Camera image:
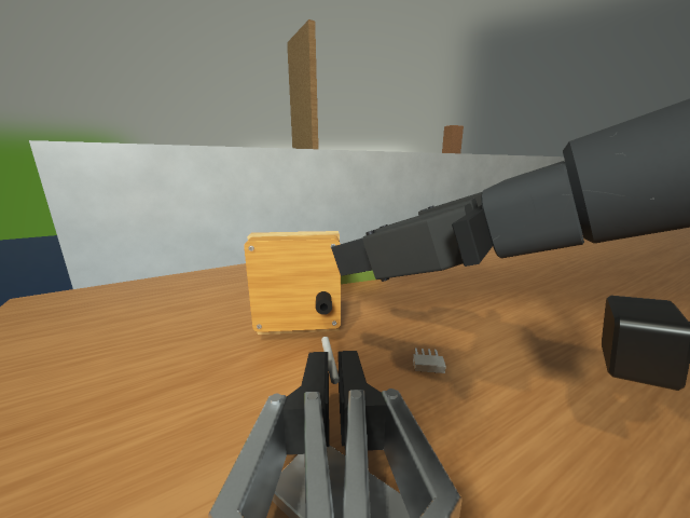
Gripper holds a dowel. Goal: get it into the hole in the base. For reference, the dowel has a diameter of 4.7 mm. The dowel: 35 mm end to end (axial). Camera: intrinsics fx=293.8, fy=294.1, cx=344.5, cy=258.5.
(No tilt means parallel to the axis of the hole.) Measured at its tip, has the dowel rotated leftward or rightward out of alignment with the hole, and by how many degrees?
Leftward, 8°
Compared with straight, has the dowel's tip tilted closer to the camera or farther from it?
Closer to the camera.
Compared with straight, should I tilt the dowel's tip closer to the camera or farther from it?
Farther from the camera.
